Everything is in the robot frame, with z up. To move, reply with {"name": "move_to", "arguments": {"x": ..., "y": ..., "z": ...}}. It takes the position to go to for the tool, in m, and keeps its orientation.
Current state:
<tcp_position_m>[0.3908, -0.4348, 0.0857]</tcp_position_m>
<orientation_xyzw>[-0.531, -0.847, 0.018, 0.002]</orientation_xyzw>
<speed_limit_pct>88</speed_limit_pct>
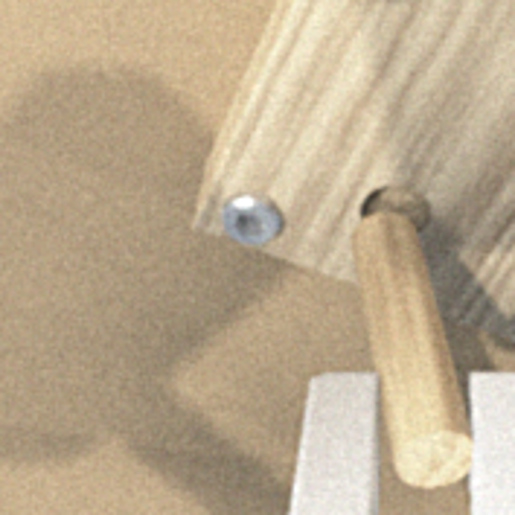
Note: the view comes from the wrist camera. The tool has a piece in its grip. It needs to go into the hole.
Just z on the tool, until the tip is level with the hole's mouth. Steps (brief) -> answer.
Now at [0.3908, -0.4348, 0.0857]
Move by [0.0000, 0.0000, -0.0080]
x: 0.3908 + 0.0000 = 0.3908
y: -0.4348 + 0.0000 = -0.4348
z: 0.0857 - 0.0080 = 0.0777
So: {"name": "move_to", "arguments": {"x": 0.3908, "y": -0.4348, "z": 0.0777}}
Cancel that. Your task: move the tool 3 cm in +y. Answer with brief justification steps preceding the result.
Now at [0.3908, -0.4348, 0.0857]
Move by [0.0000, 0.0300, 0.0000]
x: 0.3908 + 0.0000 = 0.3908
y: -0.4348 + 0.0300 = -0.4048
z: 0.0857 + 0.0000 = 0.0857
So: {"name": "move_to", "arguments": {"x": 0.3908, "y": -0.4048, "z": 0.0857}}
